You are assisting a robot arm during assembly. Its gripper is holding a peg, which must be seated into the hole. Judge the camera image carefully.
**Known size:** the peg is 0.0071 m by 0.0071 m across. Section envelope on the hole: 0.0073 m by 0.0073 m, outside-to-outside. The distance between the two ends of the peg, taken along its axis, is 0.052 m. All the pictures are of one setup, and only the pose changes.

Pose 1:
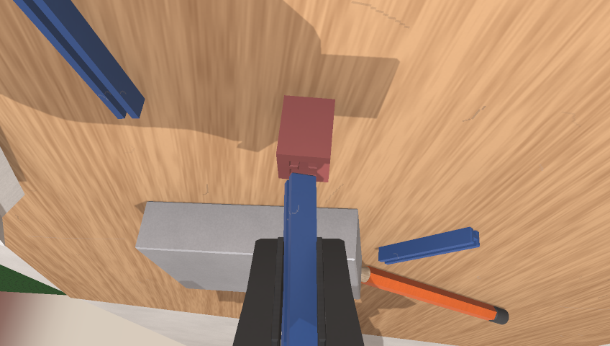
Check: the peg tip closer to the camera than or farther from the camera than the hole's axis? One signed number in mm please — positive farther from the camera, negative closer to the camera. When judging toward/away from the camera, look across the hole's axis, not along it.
1.4
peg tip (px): (300, 178)
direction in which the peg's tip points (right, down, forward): [0.00, -0.89, 0.45]

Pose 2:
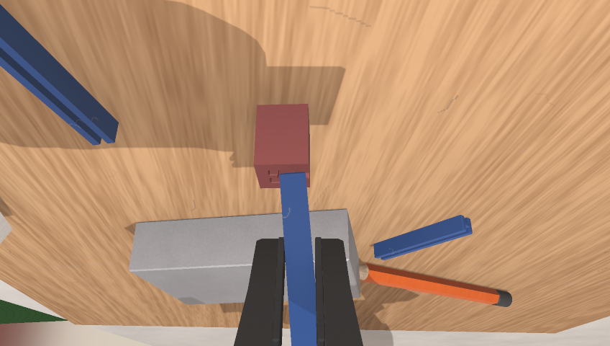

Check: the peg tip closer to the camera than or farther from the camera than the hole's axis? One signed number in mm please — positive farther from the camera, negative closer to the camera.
-2.2

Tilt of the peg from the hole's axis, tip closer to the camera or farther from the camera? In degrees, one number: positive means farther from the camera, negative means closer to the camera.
-9
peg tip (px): (292, 176)
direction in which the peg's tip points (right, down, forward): [-0.08, -0.95, 0.31]
